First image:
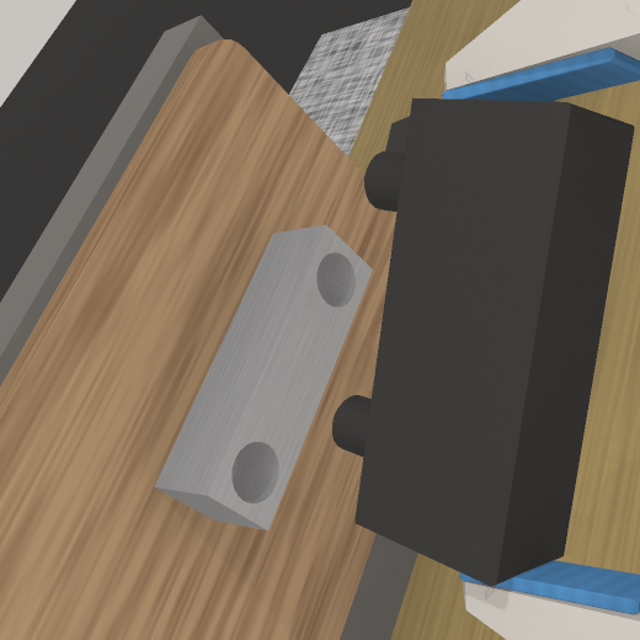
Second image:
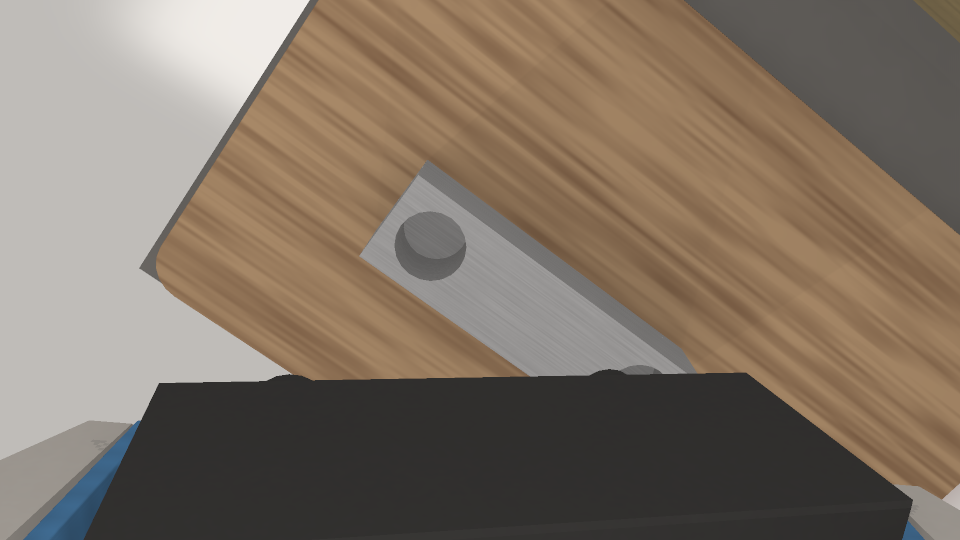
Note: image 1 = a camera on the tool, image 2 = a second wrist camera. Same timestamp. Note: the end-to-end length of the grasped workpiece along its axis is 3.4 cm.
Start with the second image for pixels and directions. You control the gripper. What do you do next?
Swing the grasped workpiece's back end 13° left, pivoting on its leading end. Turn it 32° clockwise, as seen from its back end. Shift the grasped workpiece 11 mm right and 2 mm to the near side. Then slide it straight in.

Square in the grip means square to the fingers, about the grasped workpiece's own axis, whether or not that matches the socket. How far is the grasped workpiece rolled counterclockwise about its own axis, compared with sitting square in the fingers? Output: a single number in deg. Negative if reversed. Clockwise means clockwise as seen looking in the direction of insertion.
0
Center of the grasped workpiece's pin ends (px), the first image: (364, 302)
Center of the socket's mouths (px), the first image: (298, 371)
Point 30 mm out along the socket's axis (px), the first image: (442, 371)
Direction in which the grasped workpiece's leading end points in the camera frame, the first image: [-0.73, -0.18, 0.66]
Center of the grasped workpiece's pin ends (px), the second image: (453, 403)
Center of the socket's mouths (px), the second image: (537, 323)
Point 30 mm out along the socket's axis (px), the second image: (556, 435)
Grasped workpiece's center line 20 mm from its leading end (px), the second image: (493, 509)
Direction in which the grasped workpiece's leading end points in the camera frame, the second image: [-0.21, -0.29, 0.93]
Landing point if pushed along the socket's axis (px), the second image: (460, 340)
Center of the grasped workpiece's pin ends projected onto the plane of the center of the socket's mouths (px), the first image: (281, 308)
